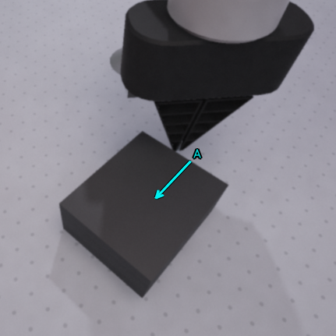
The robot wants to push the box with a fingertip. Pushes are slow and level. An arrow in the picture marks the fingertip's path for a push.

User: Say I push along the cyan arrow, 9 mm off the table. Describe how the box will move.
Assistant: It slides along with almost no turn.
